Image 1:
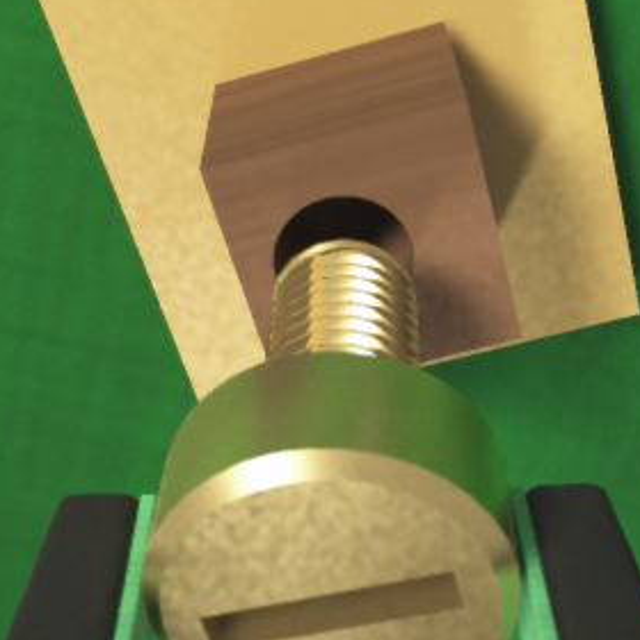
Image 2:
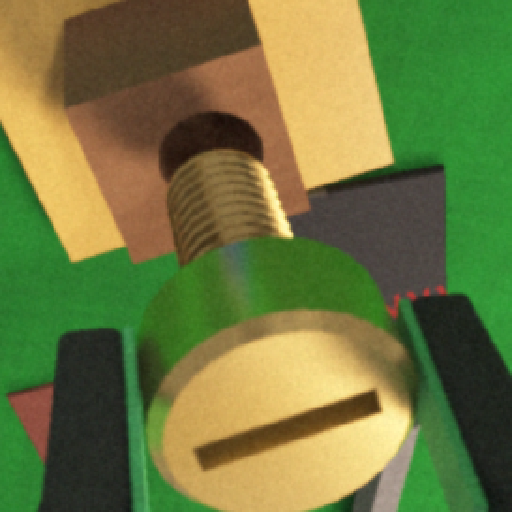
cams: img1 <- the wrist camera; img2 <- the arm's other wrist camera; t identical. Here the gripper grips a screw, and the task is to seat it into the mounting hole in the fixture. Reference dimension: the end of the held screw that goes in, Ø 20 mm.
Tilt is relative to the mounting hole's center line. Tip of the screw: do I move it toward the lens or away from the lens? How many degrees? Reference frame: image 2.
Toward the lens, 3°
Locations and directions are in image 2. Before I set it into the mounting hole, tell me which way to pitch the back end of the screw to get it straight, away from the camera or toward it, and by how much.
Away from the camera by 3°
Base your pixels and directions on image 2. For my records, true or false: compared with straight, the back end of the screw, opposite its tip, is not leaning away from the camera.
True
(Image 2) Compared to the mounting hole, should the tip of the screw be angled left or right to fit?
Right.
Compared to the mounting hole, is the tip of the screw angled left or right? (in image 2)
Left.
